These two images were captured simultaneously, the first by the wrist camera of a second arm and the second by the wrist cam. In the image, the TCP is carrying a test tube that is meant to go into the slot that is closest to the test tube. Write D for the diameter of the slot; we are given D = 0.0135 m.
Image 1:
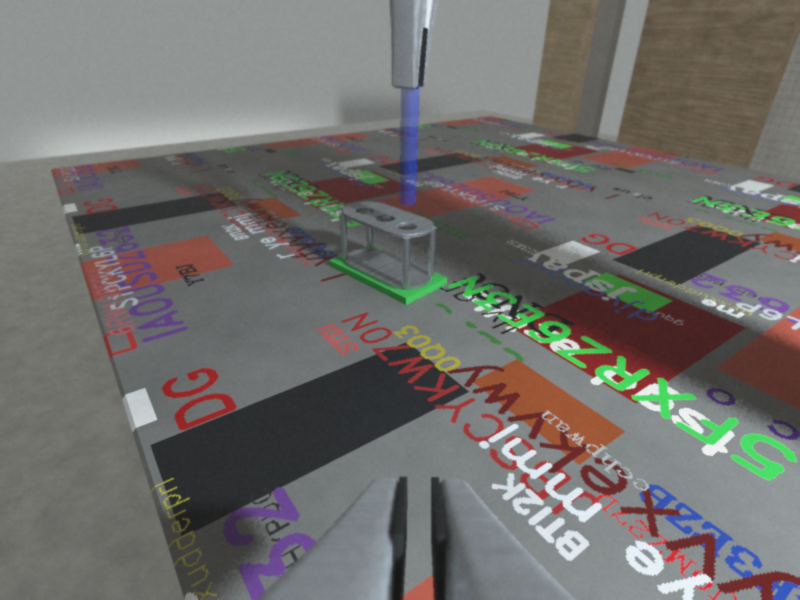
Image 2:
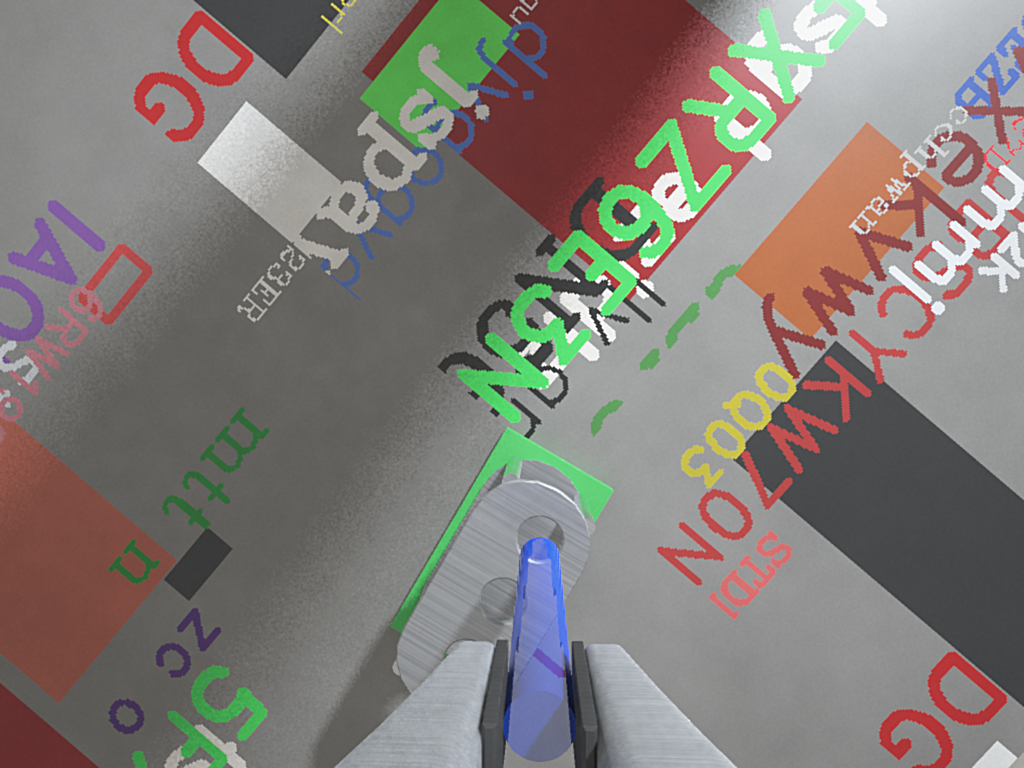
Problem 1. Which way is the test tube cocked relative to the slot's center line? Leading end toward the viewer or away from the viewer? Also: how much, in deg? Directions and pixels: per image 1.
0.2° away

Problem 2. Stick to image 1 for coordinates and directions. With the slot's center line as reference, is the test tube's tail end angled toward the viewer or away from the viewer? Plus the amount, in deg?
0.2° toward

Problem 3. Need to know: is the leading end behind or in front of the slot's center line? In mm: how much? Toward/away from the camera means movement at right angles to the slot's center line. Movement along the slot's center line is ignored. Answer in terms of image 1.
0.1 mm behind

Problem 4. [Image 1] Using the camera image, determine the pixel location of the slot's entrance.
(407, 226)

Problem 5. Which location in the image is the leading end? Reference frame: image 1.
(407, 202)

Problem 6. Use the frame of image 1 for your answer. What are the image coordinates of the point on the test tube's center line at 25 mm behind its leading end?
(408, 165)

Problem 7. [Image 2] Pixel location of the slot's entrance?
(539, 539)

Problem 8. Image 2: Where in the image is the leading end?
(539, 555)

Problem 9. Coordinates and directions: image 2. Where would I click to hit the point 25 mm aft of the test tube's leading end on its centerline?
(539, 586)

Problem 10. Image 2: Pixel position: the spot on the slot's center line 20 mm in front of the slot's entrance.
(539, 559)

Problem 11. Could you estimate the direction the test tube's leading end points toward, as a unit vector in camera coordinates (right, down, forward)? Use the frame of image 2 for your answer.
[0.04, -0.04, 1.00]

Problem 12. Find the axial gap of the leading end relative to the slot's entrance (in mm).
16.5

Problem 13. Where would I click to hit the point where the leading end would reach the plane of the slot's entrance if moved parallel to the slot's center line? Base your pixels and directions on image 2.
(539, 539)

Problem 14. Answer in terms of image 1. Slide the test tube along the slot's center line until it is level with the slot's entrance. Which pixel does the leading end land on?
(407, 226)
